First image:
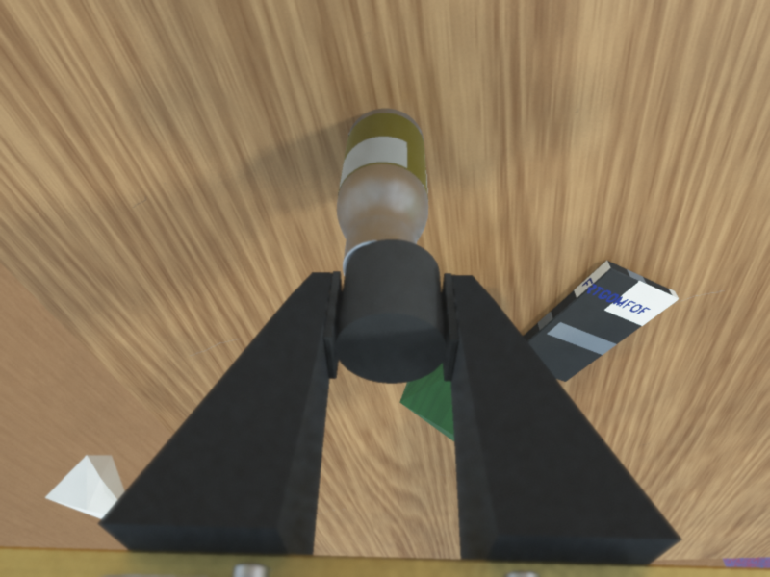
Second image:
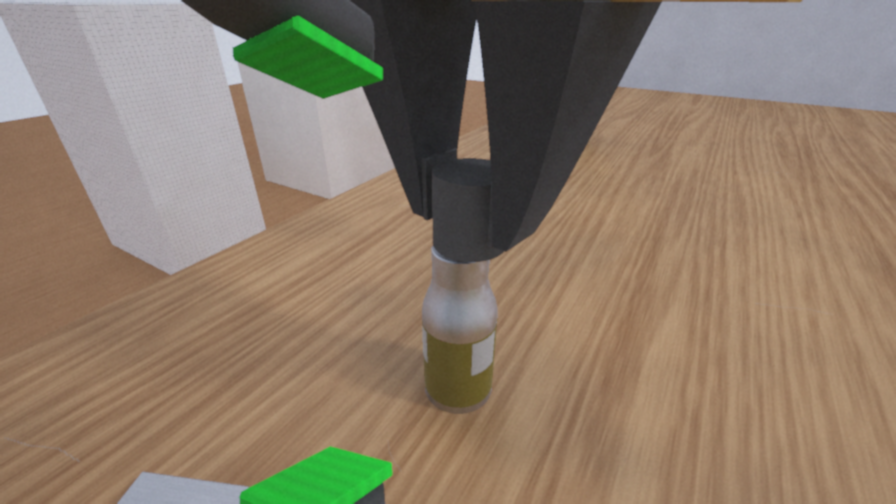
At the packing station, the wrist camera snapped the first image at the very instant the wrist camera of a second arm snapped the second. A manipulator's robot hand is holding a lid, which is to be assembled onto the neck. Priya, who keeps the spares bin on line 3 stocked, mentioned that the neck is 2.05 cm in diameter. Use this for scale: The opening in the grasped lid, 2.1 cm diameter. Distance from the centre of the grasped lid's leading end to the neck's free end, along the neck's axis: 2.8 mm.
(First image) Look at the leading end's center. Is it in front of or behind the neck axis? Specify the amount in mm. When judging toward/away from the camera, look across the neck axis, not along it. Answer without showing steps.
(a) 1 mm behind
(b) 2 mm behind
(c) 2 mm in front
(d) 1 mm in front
d

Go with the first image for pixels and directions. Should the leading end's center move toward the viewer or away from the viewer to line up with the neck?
away

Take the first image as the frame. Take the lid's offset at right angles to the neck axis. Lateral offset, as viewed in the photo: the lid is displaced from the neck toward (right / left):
Right

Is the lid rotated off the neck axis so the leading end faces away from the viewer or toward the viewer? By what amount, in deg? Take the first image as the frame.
away, 1°
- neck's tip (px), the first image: (379, 270)
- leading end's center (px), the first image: (392, 276)
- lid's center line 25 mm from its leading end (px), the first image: (390, 348)
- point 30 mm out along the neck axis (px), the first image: (375, 359)
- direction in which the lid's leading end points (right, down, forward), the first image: [0.02, -0.69, 0.72]
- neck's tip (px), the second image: (460, 247)
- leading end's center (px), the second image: (469, 243)
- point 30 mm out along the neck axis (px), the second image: (462, 164)
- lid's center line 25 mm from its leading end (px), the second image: (472, 172)
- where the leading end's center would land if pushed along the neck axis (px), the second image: (469, 250)
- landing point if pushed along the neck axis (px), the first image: (392, 269)

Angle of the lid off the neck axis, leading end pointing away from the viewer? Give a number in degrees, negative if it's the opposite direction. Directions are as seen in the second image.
-1

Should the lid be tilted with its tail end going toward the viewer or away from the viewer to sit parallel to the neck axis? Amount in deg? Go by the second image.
toward, 1°
